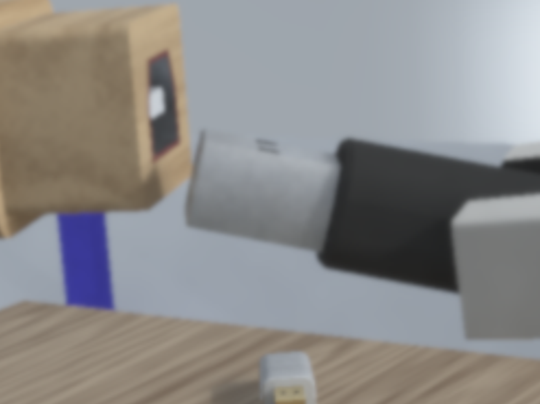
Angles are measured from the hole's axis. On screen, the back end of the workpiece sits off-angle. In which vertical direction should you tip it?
Up

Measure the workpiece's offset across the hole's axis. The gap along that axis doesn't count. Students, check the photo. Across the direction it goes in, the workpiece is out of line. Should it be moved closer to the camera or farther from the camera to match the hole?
Farther

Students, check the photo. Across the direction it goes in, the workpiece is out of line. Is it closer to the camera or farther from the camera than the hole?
Closer

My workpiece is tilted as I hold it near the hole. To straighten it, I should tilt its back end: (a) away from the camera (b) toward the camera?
b

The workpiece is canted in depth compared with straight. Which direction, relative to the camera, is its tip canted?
Toward the camera

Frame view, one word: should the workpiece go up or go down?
up

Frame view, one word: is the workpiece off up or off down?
down
